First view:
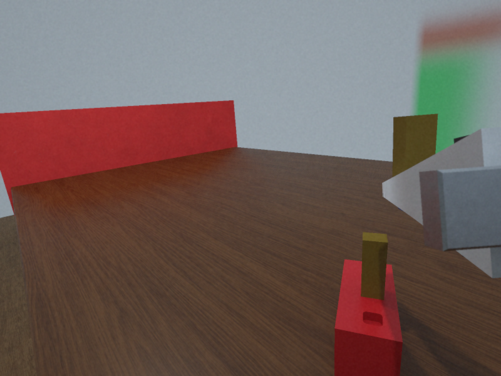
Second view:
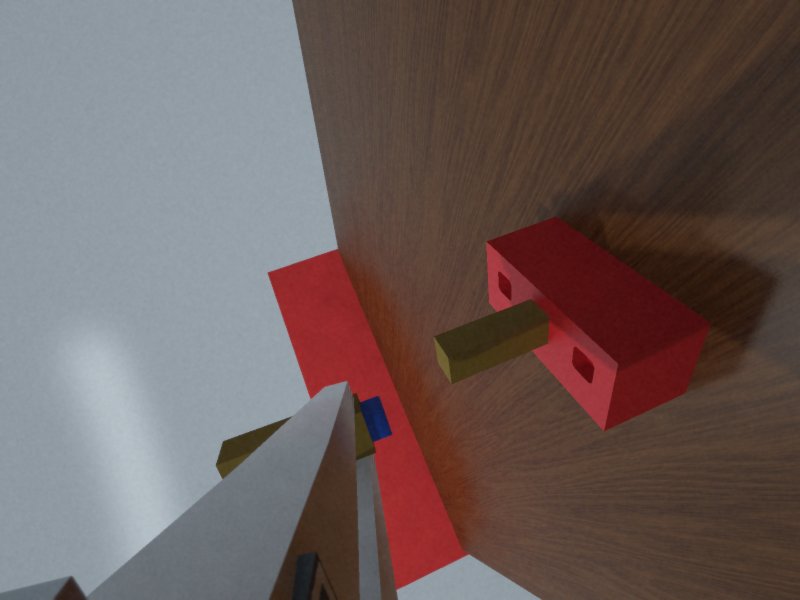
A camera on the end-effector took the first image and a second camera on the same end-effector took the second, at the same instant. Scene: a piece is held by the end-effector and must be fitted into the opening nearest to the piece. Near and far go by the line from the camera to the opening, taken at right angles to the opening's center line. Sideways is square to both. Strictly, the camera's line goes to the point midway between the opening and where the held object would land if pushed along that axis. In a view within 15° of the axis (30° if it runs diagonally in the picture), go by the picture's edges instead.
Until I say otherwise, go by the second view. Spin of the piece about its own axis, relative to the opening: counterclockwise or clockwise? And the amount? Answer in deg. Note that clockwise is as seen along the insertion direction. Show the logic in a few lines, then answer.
Across its leading end, its midline runs from (381, 401) to (390, 427)
Matched to the opening, that would run from (382, 405) to (388, 423)
So it's rolled about 22° counterclockwise
Final answer: 22° counterclockwise
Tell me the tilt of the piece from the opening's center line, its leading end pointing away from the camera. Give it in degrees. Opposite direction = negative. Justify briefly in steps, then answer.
If it were straight, the piece would be seen about 86° from end-on
It's seen about 90° from end-on
Its rear end leans 90 - 86 = 4° farther from the camera, so its leading end points closer to the camera
Final answer: -4
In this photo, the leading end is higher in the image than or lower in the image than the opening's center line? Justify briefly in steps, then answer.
Leading end at (385, 414), opening at (582, 365)
Gap along the axis ≈ 68.1 mm
Pushed straight in, it lands at (585, 331)
Its miss has a component of 30.1 px up in the image
Scale that way ≈ 3.17 px/mm
Offset = 30.1 / 3.17 = 9.5 mm
Final answer: higher
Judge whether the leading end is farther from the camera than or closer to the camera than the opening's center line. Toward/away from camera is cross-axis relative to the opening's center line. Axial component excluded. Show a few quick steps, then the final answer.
The second view: leading end at (385, 414), opening at (582, 365)
The first view: leading end at (411, 209), opening at (372, 318)
Let g be the gap along the axis, d the offset away from the second view's camera, and s the offset downward in the second view
s ≈ -9.5 mm
In the second view it looks 55.0 mm out along the axis: 0.89 g + 0.46 d + 0.01 s = 55.0
In the first view it looks 15.1 mm across the axis (right is positive): -0.84 d - 0.54 s = 15.1
Solving: g = 68.0 mm, d = -11.9 mm
Final answer: closer
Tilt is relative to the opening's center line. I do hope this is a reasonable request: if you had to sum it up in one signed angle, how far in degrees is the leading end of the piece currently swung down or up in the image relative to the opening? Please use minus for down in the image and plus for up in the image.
-2°
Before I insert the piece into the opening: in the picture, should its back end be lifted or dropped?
Dropped
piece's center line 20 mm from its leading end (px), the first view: (412, 170)
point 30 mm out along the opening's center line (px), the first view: (375, 273)
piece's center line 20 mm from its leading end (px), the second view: (319, 439)
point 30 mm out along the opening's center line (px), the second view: (504, 399)
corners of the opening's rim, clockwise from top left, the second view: (573, 344), (595, 364), (591, 386), (571, 365)
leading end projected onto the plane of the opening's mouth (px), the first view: (401, 322)
